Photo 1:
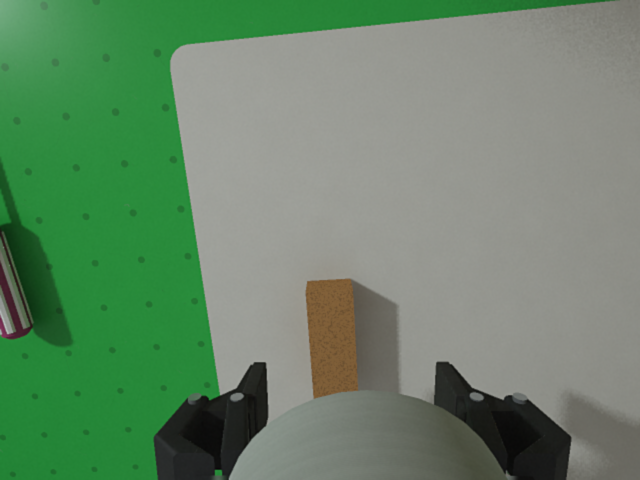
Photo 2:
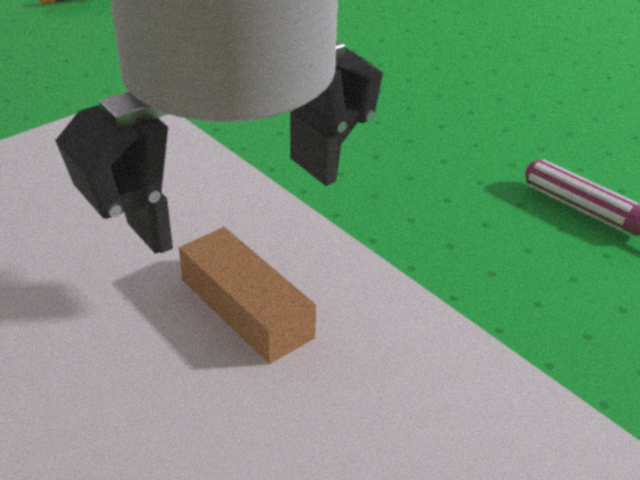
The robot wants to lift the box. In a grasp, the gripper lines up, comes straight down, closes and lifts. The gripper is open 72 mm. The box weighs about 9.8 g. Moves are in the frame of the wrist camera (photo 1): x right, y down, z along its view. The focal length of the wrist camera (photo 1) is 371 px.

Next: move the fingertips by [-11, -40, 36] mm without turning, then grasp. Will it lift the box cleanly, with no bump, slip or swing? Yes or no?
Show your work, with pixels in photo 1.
Open fingertips: [256, 286] and [392, 285]
Their height above the table: 27 mm
Way in: clear.
Between the pads: nothing. They close 6 mm short of it.
Answer: No
